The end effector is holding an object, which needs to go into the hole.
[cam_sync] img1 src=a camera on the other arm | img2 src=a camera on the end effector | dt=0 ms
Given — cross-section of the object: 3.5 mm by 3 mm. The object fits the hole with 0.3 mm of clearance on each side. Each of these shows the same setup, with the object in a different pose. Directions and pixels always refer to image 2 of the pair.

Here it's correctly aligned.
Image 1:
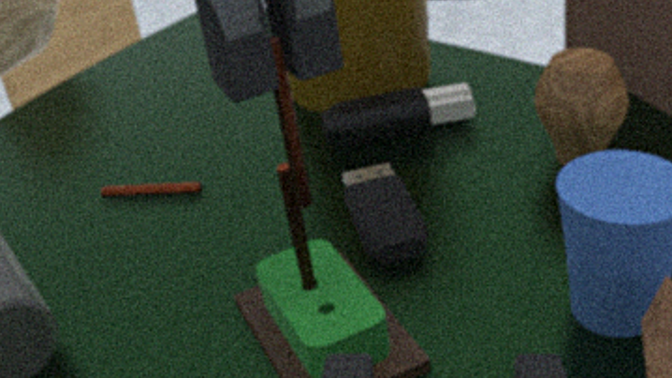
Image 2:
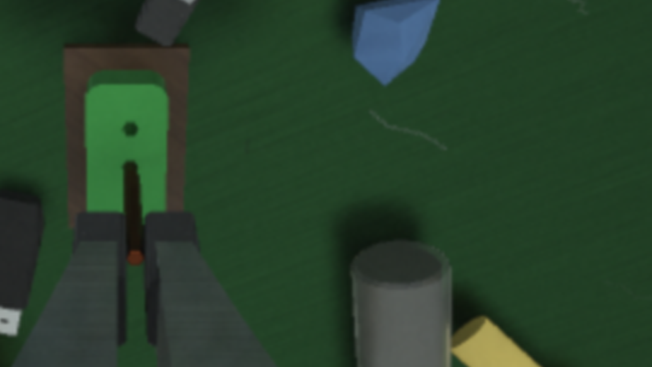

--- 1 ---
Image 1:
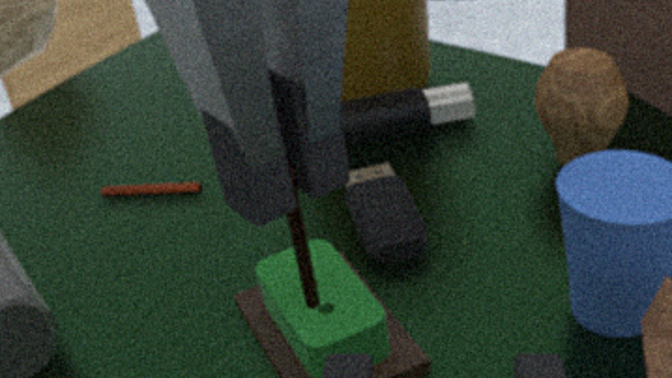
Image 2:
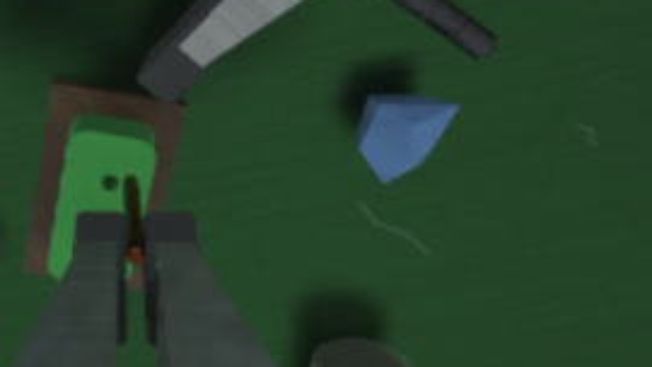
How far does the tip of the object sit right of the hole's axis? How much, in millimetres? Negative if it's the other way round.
4.4

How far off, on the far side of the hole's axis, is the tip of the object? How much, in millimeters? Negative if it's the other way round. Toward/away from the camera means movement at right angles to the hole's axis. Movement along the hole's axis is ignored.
-2.9
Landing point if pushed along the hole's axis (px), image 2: [130, 171]

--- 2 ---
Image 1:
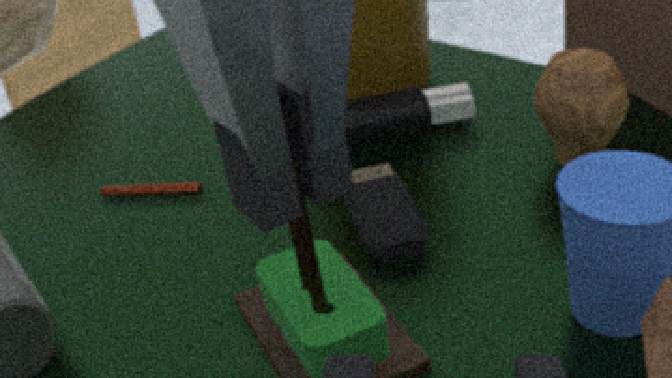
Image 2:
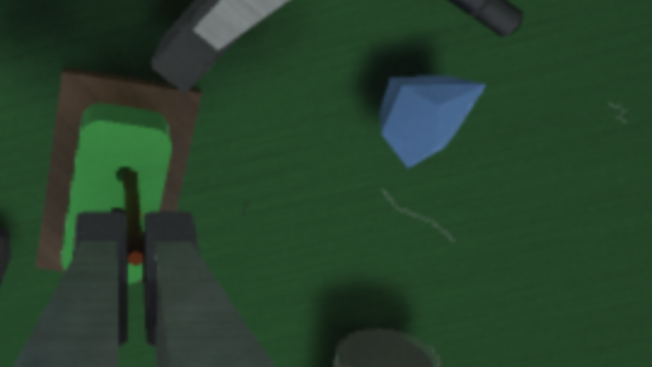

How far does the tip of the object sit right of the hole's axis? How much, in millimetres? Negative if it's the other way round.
1.3

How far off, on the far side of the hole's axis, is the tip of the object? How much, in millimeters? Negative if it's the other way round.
0.3
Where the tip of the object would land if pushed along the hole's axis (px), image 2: [130, 175]

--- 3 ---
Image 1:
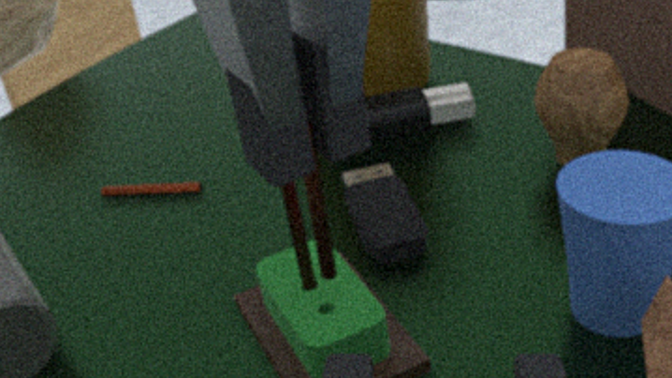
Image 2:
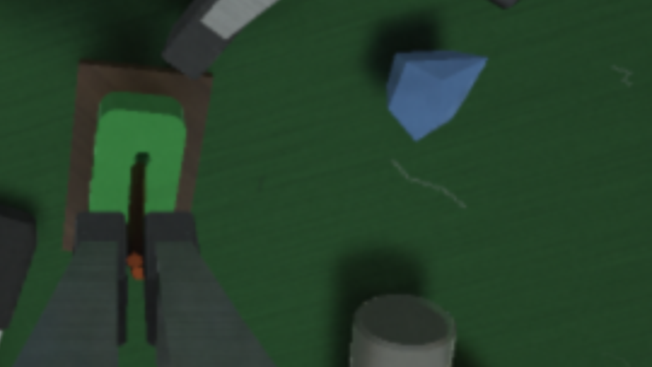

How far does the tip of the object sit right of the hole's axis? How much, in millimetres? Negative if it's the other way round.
-0.8

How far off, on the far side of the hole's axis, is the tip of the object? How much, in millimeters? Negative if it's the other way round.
-2.8
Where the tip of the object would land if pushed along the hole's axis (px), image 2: [137, 148]

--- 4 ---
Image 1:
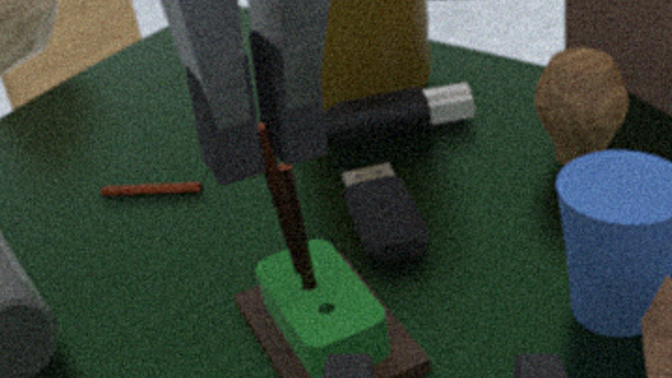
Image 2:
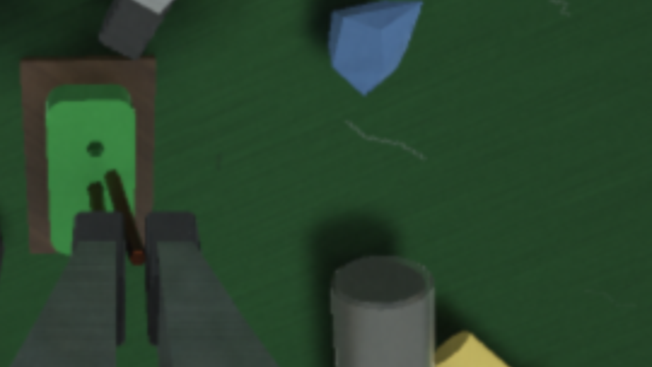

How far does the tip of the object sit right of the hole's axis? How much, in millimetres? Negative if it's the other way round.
2.7

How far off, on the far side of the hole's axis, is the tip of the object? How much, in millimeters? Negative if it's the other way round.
2.1
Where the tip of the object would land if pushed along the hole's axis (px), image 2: [108, 155]

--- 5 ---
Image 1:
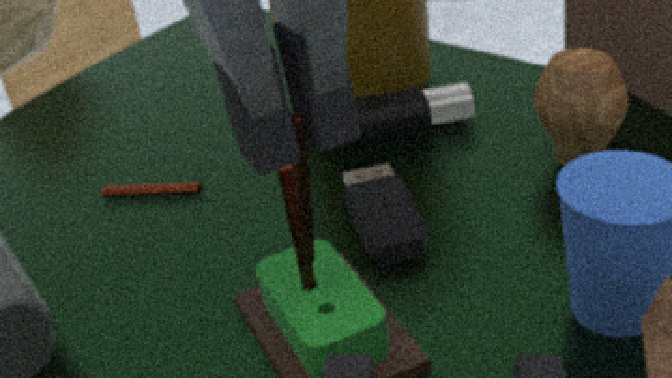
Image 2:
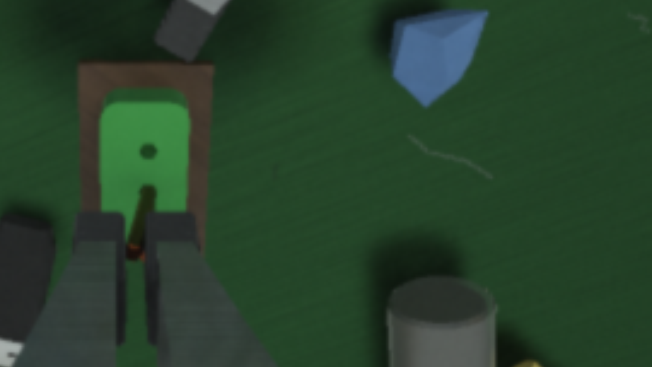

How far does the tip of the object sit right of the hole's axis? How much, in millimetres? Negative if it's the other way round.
0.3

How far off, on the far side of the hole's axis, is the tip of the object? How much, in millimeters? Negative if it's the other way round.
5.2
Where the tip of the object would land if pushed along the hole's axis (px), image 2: [149, 173]
